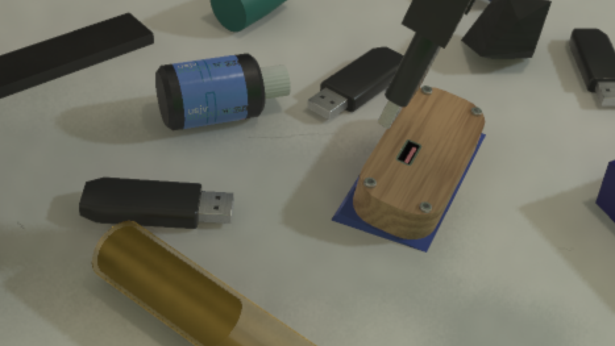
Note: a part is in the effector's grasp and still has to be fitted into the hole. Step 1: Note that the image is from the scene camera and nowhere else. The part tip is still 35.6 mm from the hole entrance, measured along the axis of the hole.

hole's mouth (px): (408, 152)
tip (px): (388, 117)
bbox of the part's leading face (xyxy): [376, 105, 400, 129]
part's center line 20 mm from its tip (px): (411, 72)
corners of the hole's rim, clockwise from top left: (408, 140), (420, 145), (409, 164), (397, 159)
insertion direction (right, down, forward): [-0.23, 0.68, 0.69]
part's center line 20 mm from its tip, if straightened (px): (402, 71)
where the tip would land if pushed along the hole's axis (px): (366, 191)
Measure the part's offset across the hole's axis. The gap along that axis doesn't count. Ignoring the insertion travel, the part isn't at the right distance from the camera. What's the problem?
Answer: It's too close to the camera.
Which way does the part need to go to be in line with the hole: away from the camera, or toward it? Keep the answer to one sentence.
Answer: It needs to go away from the camera.
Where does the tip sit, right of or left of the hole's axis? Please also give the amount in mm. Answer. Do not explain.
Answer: 10.6 mm left
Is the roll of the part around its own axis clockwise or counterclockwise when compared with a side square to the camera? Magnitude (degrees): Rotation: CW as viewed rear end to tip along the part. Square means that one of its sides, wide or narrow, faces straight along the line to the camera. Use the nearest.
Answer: 4° clockwise
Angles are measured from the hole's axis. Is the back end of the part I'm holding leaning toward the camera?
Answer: No.
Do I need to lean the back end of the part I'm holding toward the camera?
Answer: Yes.
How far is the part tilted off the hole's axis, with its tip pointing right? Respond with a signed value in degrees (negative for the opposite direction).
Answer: -9
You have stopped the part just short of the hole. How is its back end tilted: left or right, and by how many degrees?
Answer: Right, 9°
